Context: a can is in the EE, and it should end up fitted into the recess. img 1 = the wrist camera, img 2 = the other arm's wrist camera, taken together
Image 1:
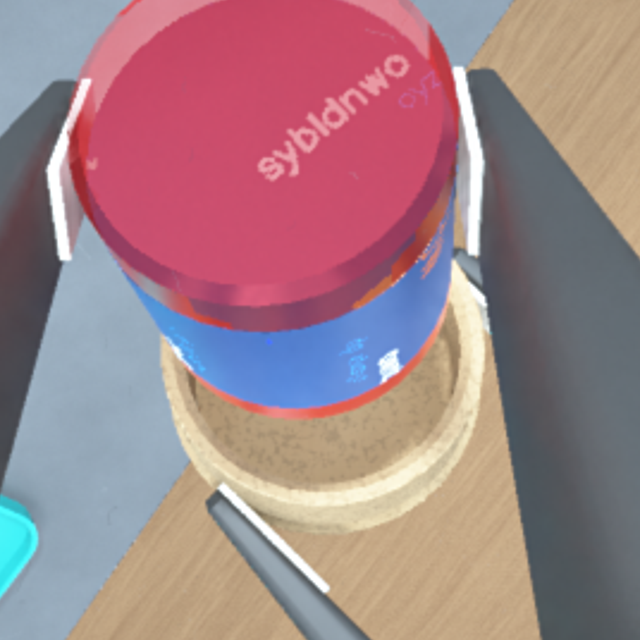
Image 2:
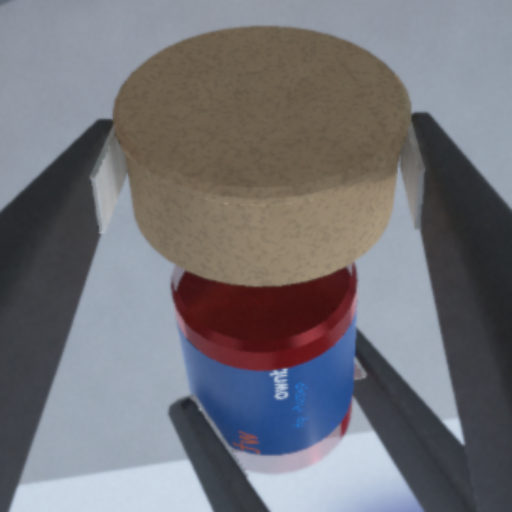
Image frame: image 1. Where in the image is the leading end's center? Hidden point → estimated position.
(302, 278)
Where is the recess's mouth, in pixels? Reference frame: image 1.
(320, 343)
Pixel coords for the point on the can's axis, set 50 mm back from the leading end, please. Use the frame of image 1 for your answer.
(269, 158)
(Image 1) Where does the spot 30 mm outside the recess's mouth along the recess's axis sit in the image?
(317, 294)
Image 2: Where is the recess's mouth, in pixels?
(262, 193)
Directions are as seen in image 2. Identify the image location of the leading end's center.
(263, 272)
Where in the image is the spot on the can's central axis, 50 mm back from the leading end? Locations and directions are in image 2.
(271, 380)
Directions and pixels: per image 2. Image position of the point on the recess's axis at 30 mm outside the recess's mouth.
(262, 279)
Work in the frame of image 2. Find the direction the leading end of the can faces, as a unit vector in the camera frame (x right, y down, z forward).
[-0.07, -0.71, -0.71]
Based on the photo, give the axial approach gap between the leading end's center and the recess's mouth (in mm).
31.0 mm
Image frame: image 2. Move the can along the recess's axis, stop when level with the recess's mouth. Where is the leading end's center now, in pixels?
(262, 183)
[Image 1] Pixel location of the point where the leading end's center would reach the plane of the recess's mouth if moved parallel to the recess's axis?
(307, 330)
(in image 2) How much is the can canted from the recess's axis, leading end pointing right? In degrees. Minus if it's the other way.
-2
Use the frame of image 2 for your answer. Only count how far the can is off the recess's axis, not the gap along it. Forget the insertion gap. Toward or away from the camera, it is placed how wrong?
Too far away from the camera
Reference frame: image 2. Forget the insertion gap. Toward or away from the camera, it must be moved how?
Toward the camera
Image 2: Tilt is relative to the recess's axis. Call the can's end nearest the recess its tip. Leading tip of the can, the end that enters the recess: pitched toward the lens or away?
Toward the lens
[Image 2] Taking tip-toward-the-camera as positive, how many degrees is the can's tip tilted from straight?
2 degrees
